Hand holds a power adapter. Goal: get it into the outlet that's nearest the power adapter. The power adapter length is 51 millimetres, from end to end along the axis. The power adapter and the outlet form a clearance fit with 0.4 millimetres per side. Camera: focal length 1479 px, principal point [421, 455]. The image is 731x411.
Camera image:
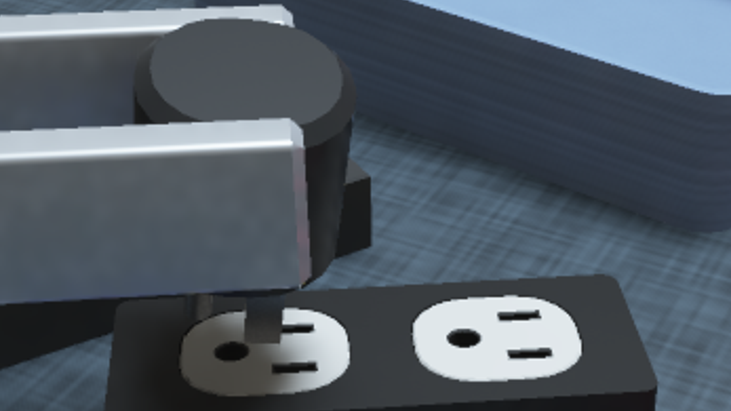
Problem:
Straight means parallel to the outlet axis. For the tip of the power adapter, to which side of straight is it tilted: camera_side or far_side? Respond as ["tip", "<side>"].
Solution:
["tip", "far_side"]

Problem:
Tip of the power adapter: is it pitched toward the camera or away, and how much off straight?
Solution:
Away, 14°

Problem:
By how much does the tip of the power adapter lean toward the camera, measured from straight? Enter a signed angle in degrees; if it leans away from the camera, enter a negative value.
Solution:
-14°

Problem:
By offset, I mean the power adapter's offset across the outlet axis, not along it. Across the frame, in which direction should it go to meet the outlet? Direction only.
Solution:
right

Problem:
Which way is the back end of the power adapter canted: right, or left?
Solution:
It's canted right.

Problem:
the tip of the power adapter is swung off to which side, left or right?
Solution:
left

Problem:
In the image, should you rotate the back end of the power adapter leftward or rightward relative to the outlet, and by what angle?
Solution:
Leftward, 7°
